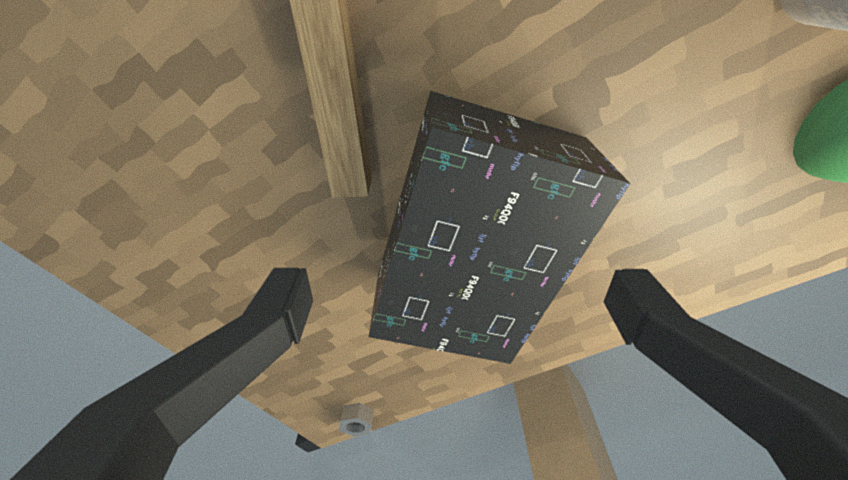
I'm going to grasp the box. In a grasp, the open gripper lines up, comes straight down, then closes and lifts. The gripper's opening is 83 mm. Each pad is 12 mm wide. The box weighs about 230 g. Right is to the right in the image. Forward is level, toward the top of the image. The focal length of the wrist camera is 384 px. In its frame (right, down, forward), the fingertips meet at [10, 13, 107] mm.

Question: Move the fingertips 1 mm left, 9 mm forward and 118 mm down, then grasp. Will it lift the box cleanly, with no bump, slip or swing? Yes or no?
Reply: No
